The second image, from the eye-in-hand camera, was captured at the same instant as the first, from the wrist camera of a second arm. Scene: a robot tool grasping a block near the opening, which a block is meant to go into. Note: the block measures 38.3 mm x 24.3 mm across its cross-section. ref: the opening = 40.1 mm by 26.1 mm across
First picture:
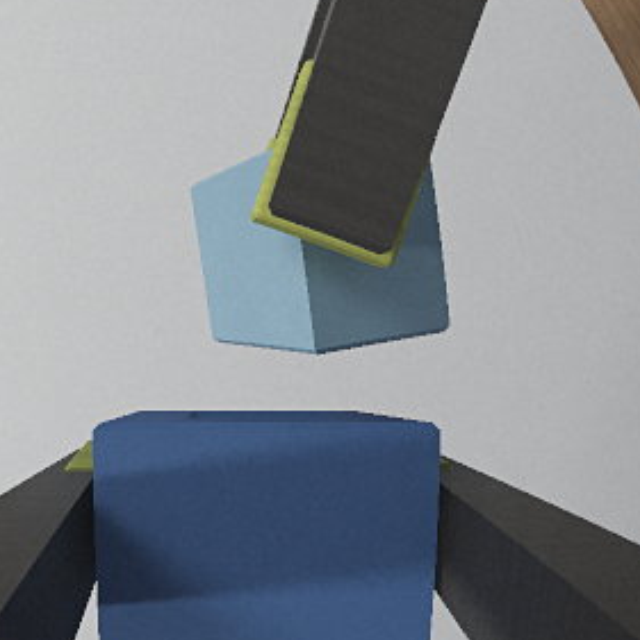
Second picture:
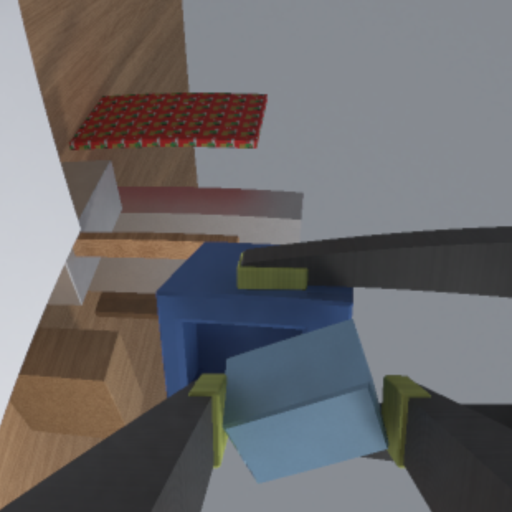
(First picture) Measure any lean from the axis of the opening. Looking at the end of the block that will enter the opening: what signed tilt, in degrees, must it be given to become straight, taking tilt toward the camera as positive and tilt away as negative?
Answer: 11°
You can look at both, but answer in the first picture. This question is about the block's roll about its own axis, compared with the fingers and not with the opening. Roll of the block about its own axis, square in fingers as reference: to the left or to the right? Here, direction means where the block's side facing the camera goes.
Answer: right
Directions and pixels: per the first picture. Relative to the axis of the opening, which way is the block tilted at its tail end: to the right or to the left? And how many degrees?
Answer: 7 degrees left
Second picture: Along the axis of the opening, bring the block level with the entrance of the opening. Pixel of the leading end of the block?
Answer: (306, 347)
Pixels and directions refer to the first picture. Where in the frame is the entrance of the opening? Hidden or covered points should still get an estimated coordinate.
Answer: (266, 414)
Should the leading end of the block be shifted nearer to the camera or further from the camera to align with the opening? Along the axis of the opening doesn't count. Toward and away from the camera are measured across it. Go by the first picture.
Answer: further
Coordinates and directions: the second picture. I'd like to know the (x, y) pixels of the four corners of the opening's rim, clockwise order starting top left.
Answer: (180, 324), (301, 332), (299, 401), (186, 391)
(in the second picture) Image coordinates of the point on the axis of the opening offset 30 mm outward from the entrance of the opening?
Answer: (219, 413)
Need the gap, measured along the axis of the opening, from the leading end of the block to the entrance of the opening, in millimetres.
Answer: 13.8
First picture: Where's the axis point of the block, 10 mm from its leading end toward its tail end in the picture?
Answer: (314, 278)
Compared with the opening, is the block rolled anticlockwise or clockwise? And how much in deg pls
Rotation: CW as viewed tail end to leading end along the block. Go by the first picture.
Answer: 21 degrees anticlockwise
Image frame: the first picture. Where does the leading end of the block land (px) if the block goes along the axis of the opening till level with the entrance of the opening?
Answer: (321, 418)
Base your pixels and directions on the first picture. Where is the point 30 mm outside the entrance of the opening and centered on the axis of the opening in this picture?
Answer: (265, 264)
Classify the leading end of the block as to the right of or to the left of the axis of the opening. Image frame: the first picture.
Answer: right
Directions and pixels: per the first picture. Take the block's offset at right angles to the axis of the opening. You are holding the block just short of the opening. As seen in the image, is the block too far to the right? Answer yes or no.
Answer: Yes
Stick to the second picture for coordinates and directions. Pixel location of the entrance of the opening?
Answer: (240, 363)
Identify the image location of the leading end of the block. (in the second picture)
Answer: (302, 368)
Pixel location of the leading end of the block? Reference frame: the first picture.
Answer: (321, 336)
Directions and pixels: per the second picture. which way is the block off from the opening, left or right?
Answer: right
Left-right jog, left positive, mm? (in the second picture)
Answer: 18.9 mm
